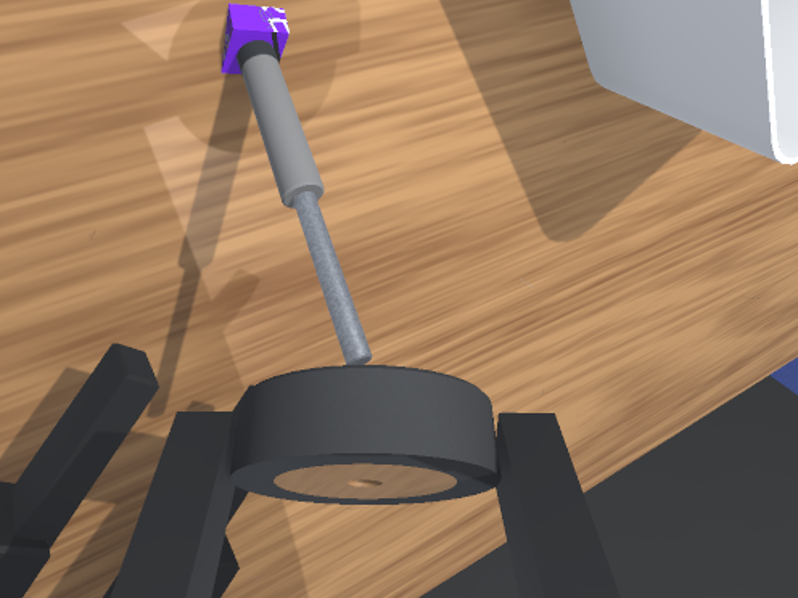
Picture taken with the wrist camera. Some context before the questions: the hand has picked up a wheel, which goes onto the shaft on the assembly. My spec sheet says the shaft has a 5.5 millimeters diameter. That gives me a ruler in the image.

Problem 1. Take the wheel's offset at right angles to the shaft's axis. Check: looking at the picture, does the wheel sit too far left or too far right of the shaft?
Too far left

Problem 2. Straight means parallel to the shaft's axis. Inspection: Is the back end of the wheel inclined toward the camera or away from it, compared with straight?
The back end is inclined 3° toward the camera.

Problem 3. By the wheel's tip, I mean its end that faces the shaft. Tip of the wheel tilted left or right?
Right
